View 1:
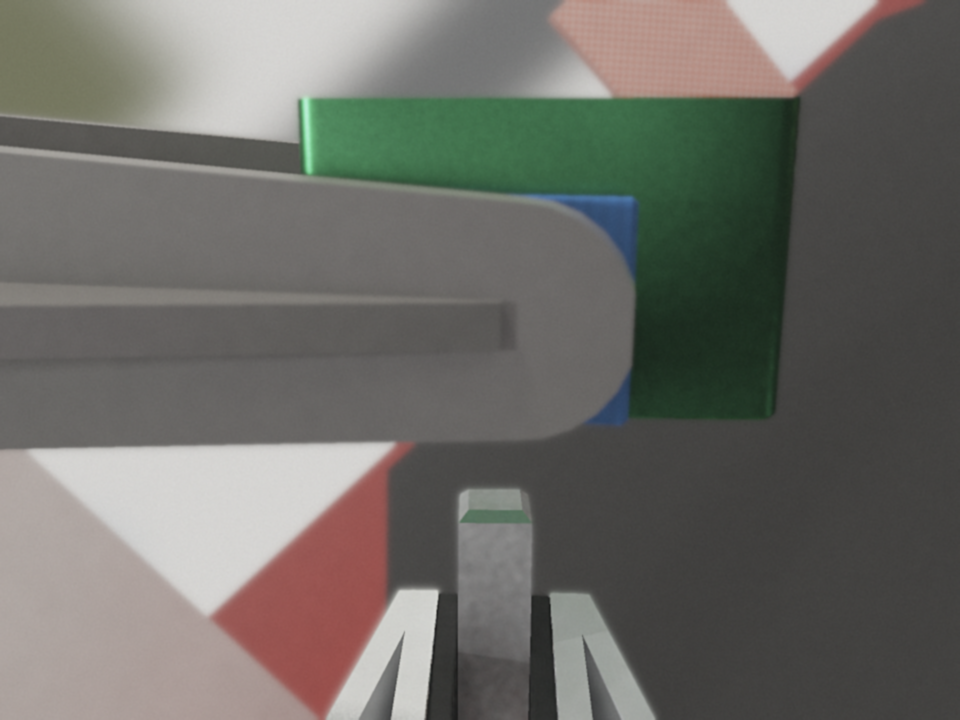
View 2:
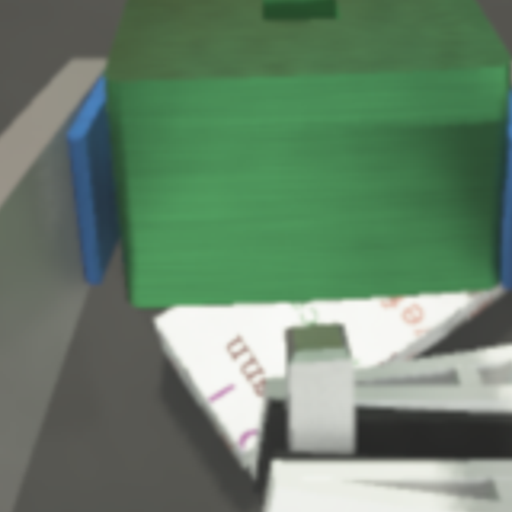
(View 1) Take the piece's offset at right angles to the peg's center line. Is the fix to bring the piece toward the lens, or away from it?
Toward the lens, 0.7 mm.
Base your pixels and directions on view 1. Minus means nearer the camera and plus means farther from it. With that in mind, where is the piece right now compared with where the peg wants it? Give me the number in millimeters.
+0.7 mm
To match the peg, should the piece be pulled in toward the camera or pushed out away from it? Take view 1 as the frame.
Pulled in
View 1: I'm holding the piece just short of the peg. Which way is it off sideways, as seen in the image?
Right.
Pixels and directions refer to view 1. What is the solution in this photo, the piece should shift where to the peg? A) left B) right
A
